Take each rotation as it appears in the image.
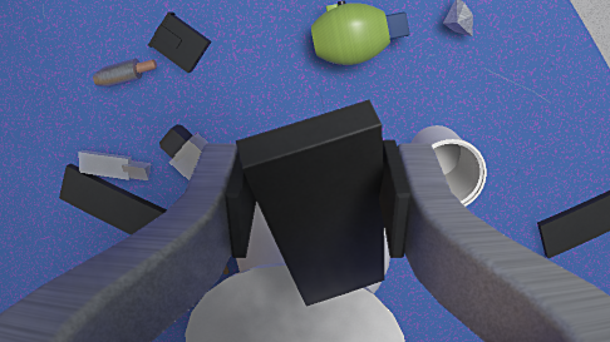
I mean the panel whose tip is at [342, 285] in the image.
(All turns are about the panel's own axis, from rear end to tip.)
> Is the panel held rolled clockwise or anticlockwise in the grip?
Anticlockwise
